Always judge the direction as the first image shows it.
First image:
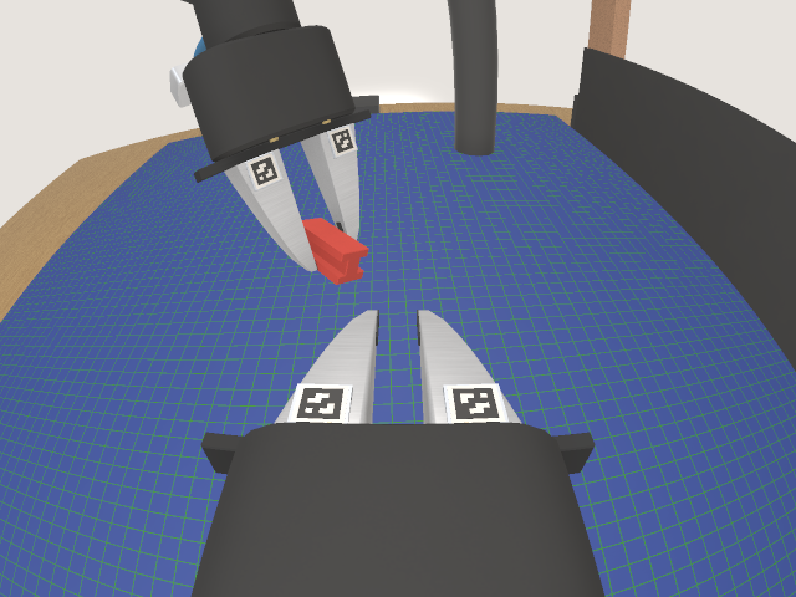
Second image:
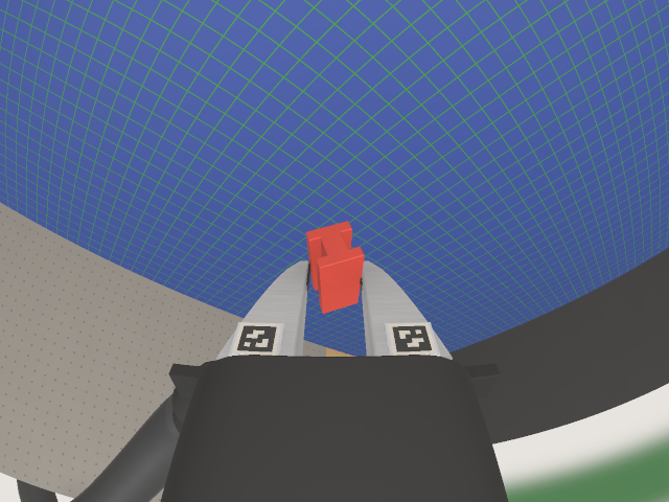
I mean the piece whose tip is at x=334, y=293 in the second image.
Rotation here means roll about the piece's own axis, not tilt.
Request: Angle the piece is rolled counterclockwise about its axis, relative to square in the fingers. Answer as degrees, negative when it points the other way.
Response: -19
